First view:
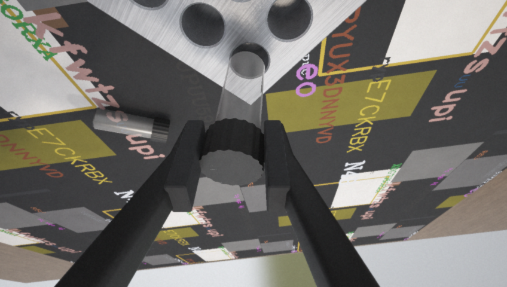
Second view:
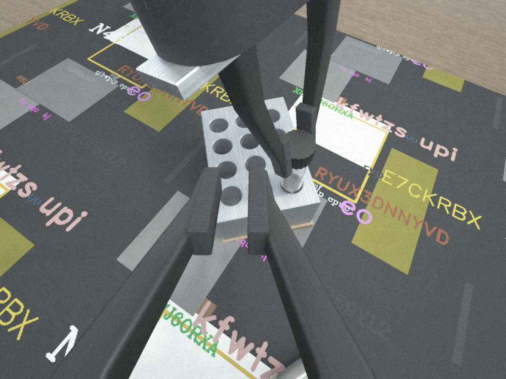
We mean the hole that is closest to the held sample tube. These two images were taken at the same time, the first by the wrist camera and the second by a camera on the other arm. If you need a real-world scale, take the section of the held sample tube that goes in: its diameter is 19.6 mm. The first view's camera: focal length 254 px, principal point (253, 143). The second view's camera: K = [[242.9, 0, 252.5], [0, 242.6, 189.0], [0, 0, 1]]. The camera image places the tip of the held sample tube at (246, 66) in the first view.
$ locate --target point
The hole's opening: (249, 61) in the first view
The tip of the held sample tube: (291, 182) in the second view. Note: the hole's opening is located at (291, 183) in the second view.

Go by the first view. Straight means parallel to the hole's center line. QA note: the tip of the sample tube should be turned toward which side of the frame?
Left

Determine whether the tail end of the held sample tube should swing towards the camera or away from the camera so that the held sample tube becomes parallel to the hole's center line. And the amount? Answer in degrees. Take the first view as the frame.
Towards, 1°
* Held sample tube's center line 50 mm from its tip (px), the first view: (235, 139)
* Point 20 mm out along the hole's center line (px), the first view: (249, 84)
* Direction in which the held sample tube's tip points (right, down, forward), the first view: [0.07, -0.78, 0.62]
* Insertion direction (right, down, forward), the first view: [0.00, -0.77, 0.64]
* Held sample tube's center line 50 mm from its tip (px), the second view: (296, 154)
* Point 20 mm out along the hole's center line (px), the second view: (293, 172)
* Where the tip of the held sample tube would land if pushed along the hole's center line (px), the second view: (290, 184)
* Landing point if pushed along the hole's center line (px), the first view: (246, 62)

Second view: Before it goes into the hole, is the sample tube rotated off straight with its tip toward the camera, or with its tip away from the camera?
It's rotated with its tip away from the camera.

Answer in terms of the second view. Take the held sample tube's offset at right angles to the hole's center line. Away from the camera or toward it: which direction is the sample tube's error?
Toward the camera.
